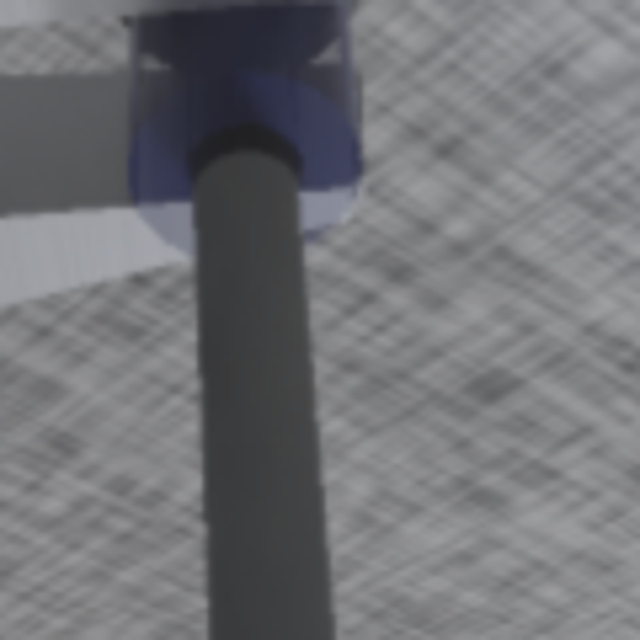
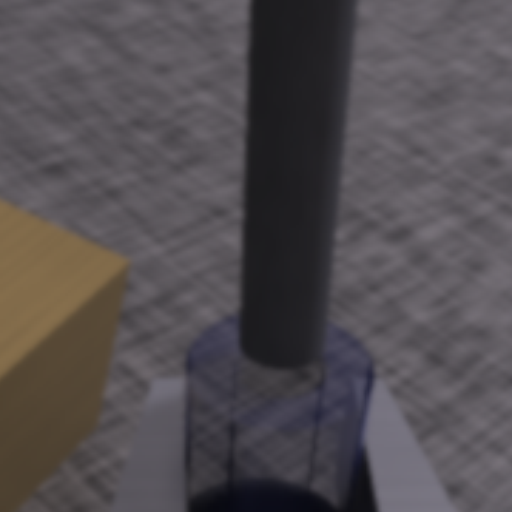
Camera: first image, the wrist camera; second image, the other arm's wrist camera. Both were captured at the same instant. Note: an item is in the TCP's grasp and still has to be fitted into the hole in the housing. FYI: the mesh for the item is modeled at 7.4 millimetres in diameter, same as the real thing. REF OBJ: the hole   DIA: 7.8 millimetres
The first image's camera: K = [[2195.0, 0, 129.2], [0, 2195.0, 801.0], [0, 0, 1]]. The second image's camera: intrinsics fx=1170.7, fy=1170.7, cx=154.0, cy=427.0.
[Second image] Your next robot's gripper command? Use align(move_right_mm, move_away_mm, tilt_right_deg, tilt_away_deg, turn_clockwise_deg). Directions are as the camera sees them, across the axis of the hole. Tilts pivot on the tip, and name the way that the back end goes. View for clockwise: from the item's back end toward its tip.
align(0.0, 0.0, 1, -1, 0)
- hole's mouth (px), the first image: (244, 173)
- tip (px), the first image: (245, 197)
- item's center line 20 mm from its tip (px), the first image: (257, 395)
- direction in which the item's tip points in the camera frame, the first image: [-0.01, -0.79, 0.61]
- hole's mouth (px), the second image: (279, 366)
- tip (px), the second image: (281, 342)
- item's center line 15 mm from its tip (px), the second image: (291, 186)
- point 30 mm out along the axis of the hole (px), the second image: (311, 31)
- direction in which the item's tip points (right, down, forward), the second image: [0.02, 0.75, 0.67]
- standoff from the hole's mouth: 2.6 mm
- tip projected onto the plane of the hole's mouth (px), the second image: (279, 366)
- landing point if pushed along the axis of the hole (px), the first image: (244, 172)
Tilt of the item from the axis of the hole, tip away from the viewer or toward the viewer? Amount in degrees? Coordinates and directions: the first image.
1° away
